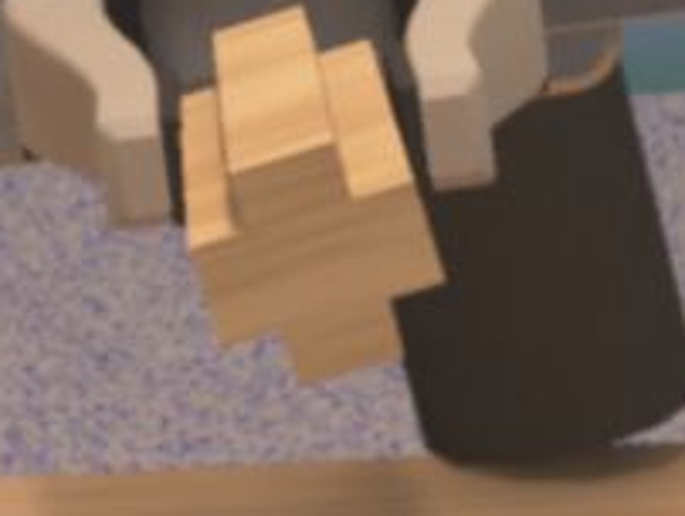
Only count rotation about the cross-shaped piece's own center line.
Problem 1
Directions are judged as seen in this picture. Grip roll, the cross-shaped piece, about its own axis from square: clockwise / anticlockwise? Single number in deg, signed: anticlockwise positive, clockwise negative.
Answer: 10
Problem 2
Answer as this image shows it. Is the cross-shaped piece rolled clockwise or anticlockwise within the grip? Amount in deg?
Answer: anticlockwise, 10 degrees
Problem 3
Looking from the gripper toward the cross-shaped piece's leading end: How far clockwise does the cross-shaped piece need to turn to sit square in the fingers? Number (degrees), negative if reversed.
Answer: -10
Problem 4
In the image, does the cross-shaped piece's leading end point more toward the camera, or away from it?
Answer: toward
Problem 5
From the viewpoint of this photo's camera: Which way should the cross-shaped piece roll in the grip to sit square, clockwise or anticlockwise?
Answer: clockwise
